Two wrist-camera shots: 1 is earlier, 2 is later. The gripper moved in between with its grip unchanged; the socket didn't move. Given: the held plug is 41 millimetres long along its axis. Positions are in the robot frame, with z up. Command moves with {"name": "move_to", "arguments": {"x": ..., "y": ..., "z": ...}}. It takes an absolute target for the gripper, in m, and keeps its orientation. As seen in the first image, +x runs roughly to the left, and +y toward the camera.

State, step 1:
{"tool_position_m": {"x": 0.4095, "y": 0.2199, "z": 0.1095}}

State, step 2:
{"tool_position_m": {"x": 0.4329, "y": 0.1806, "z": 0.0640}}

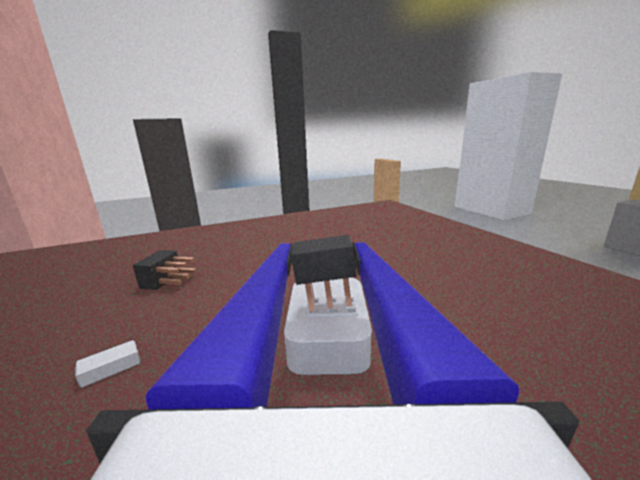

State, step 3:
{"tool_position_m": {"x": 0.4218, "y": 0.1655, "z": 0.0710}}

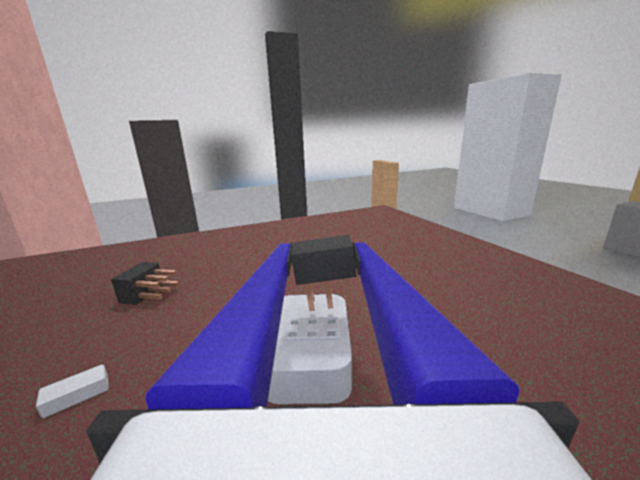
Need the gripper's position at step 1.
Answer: {"x": 0.4095, "y": 0.2199, "z": 0.1095}
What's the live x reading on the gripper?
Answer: 0.4218
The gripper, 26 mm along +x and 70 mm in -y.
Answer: {"name": "move_to", "arguments": {"x": 0.4478, "y": 0.0955, "z": 0.0710}}
